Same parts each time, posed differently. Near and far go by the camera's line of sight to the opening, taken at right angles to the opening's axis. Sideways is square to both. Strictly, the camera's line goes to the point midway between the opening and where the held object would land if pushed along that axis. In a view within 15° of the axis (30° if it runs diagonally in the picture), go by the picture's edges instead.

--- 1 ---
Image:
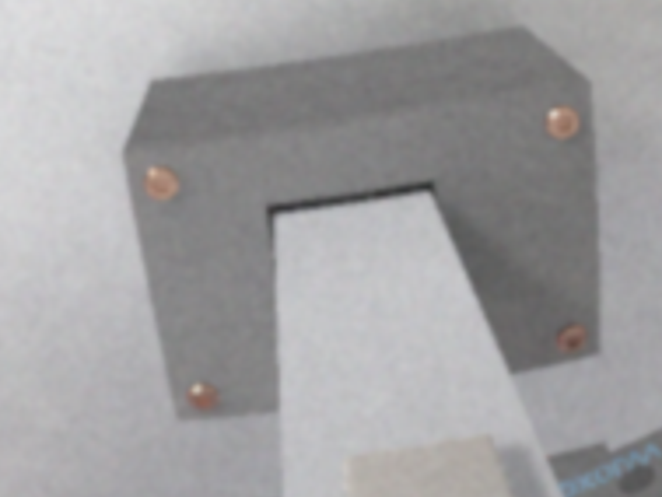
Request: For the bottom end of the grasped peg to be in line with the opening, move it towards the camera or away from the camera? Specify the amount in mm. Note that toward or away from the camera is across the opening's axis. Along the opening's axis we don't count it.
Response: 0 mm
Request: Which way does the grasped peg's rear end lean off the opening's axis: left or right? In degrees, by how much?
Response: 0.0 deg
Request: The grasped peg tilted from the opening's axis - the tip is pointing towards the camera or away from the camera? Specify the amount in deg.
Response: 0.0 deg
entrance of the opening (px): (359, 266)
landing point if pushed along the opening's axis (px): (359, 266)

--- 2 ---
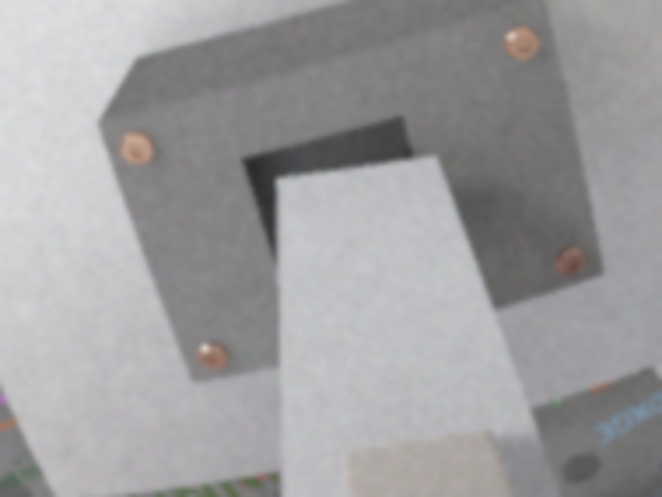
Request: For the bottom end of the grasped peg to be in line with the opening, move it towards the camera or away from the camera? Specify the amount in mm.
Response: towards, 2 mm
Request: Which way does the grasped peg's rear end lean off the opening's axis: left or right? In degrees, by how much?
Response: right, 0.6 deg
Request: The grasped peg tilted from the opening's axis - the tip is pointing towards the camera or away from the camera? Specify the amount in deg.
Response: towards, 5.0 deg
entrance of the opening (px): (342, 209)
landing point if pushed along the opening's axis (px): (361, 215)

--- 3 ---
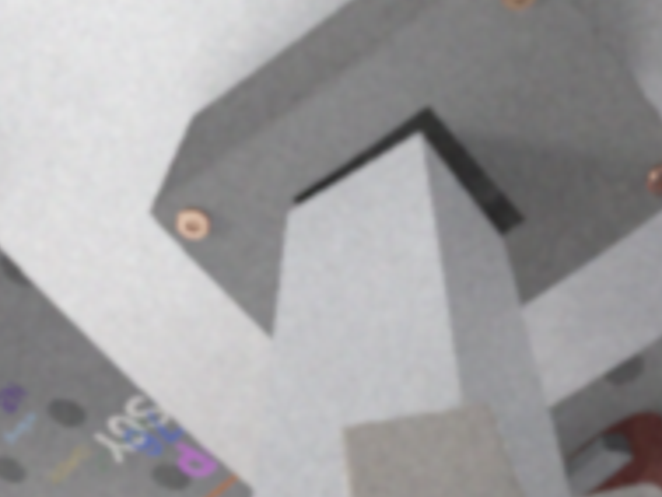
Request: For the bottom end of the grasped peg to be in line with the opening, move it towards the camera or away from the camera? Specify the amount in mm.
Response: towards, 1 mm
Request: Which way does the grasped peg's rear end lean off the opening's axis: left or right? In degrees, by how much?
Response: right, 1.1 deg
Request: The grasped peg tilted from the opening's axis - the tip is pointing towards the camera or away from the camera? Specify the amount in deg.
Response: towards, 1.5 deg
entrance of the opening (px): (410, 211)
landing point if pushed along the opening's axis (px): (396, 218)

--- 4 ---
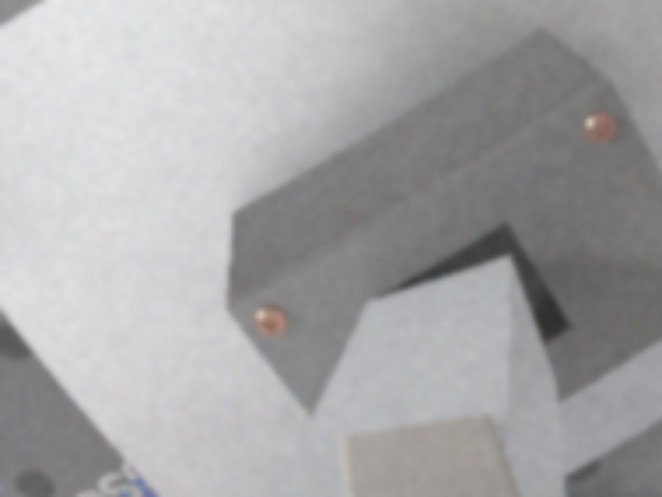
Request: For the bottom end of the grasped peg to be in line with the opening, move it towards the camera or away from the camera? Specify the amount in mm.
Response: away, 1 mm
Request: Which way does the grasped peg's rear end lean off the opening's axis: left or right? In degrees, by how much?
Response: left, 9.7 deg
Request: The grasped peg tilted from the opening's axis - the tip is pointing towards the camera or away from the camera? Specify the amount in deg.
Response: away, 15.0 deg
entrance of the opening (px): (473, 316)
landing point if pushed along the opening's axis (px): (454, 318)

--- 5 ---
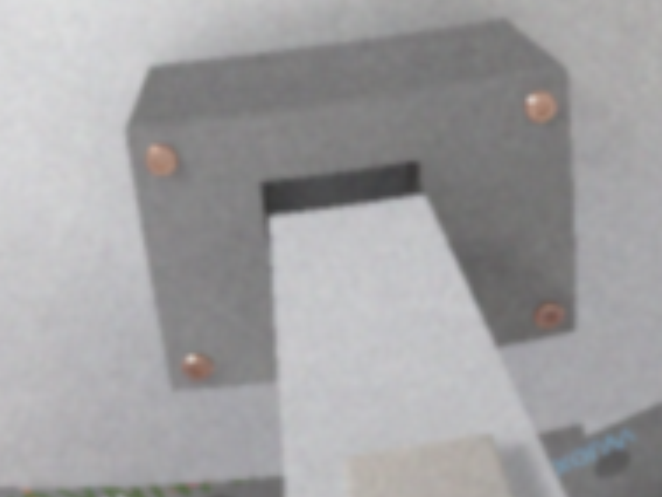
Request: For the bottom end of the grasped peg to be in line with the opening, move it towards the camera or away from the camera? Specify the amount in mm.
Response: 0 mm
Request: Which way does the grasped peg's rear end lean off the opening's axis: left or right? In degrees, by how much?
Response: 0.0 deg
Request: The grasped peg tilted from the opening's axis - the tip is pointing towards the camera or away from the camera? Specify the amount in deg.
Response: away, 0.2 deg
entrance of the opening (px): (347, 241)
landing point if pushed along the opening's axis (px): (347, 243)

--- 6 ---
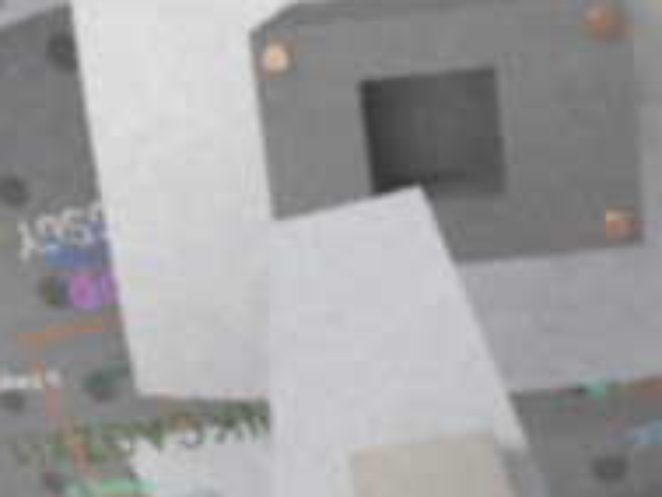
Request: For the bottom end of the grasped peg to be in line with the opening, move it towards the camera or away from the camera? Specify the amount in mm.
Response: towards, 13 mm
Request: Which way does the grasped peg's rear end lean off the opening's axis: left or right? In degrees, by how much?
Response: right, 14.4 deg
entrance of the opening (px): (433, 139)
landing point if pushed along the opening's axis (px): (388, 188)
